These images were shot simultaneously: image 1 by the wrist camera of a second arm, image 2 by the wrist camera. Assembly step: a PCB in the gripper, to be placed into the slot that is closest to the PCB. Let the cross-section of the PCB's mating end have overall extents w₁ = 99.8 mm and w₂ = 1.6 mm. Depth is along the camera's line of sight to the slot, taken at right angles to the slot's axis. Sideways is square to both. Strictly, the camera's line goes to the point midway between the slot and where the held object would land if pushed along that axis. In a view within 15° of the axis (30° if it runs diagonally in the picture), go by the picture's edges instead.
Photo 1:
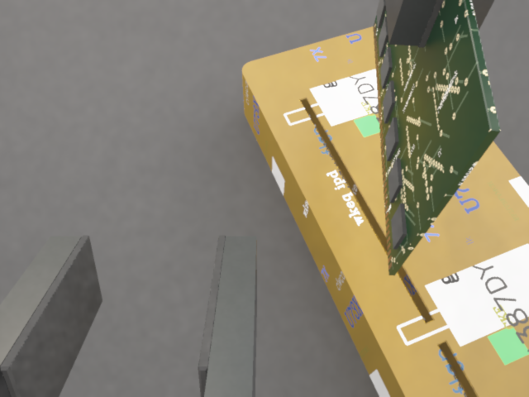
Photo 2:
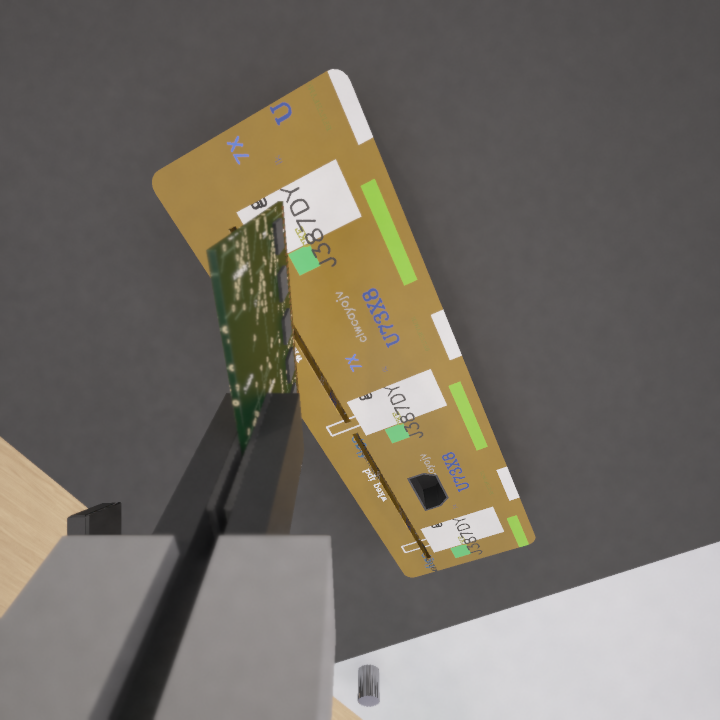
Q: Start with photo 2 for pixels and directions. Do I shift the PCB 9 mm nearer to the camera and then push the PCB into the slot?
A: Not yet. That move goes the wrong way. Twist the PCB 25° anticlockwise, as seen from its back end. Move the PCB 9 mm further from the camera. Then push it straight in.
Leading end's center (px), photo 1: x=382, y=132
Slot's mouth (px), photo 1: x=358, y=195
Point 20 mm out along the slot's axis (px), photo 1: x=368, y=165
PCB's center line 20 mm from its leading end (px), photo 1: x=397, y=91
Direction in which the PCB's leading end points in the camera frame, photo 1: [-0.01, 0.49, 0.87]
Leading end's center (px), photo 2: x=293, y=345
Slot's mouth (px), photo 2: x=296, y=336
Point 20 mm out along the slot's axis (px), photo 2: x=289, y=357
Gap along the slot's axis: 27 mm
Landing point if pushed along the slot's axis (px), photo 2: x=303, y=318
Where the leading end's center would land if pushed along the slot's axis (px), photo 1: x=366, y=176
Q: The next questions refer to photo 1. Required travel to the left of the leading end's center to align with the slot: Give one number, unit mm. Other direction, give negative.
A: 0
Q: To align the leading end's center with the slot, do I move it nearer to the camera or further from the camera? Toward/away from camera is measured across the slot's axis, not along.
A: Nearer
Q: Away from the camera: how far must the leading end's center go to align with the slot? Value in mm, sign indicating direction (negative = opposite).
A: -9
